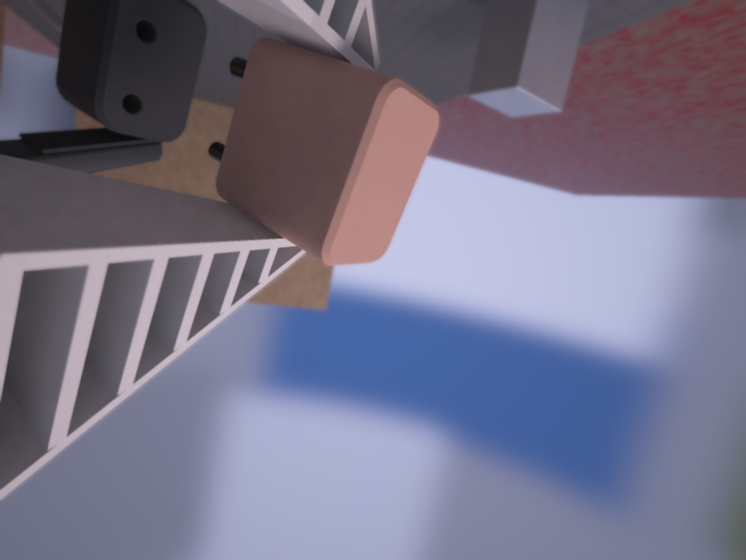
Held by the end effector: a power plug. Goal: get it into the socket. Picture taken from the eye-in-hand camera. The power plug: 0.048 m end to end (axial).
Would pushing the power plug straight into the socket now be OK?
Yes. It's lined up and straight, so slide it straight in.

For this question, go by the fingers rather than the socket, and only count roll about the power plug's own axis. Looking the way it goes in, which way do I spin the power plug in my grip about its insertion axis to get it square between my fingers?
Clockwise

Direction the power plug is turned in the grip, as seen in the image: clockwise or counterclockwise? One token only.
counterclockwise

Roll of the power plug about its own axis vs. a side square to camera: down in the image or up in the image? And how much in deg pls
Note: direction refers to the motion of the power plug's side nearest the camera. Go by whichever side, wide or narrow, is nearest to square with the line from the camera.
down, 5.8 degrees

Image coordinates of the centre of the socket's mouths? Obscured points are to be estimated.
(139, 69)

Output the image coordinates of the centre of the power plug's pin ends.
(225, 109)

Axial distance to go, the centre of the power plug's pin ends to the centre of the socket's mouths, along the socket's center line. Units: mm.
38.3 mm

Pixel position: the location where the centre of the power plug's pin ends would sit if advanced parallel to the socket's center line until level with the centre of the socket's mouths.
(139, 68)

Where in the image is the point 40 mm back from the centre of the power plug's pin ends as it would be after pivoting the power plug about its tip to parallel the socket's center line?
(354, 171)

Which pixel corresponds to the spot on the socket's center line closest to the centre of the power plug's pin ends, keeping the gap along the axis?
(225, 110)
